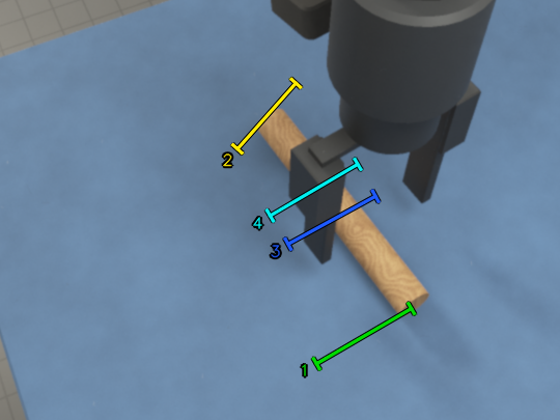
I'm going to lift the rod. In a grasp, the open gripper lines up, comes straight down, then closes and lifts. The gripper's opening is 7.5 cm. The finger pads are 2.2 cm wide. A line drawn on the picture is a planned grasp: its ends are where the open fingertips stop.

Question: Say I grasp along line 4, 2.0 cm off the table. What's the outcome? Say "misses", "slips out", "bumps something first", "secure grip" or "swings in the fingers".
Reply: slips out
